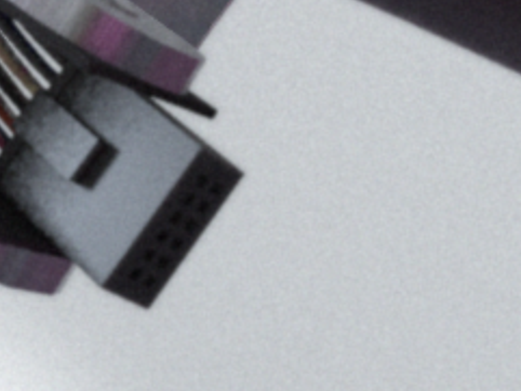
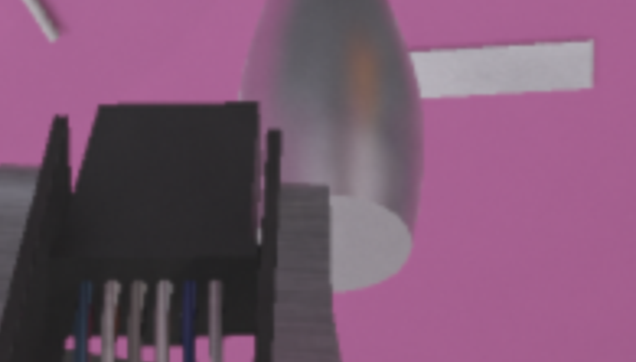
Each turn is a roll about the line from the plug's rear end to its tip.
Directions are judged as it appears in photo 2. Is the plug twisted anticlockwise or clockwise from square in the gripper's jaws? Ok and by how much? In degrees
anticlockwise, 5°
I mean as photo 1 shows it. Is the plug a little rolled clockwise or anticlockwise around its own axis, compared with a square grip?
clockwise
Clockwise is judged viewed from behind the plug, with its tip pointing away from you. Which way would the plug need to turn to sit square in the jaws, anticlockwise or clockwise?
clockwise
